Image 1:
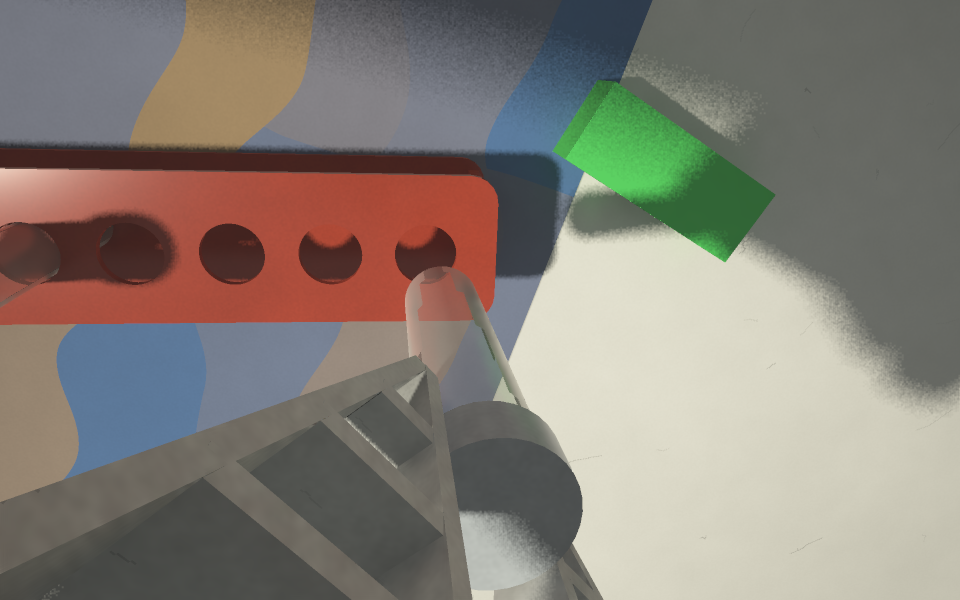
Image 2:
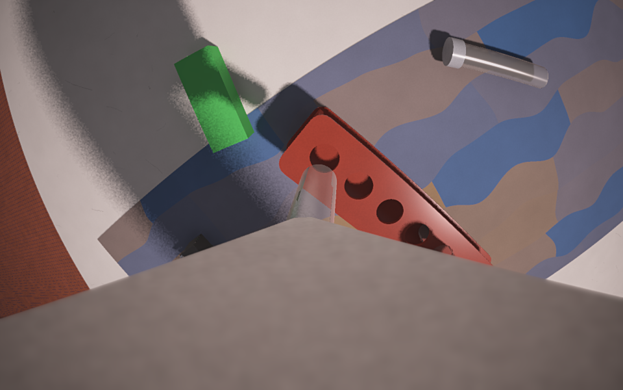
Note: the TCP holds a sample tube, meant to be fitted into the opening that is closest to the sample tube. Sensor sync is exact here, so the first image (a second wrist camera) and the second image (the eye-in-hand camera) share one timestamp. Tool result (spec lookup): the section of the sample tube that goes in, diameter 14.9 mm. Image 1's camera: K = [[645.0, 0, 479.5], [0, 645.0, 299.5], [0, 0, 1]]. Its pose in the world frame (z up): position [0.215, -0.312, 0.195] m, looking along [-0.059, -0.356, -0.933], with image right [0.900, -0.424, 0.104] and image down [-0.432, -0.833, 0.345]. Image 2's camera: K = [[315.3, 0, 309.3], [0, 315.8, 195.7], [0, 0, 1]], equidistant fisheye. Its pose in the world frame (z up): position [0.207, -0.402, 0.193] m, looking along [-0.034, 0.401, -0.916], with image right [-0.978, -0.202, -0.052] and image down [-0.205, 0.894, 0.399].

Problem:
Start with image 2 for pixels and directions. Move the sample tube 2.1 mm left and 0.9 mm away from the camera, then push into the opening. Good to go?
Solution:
No. That move goes the wrong way. Swing the sample tube's back end 3° right, pivoting on its tip. Move the sample tube 2.1 mm right and 0.9 mm away from the camera. Then slide it straight in.
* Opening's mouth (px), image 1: (425, 255)
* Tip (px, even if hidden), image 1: (441, 300)
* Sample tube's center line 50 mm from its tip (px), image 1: (469, 411)
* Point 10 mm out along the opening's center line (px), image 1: (426, 266)
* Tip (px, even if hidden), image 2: (318, 180)
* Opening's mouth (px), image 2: (324, 158)
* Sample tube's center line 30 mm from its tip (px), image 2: (311, 214)
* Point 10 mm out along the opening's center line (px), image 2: (324, 164)
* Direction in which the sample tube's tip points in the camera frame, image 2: [0.10, -0.42, 0.90]
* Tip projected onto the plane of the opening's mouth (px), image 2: (320, 156)
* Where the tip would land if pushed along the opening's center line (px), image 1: (434, 253)
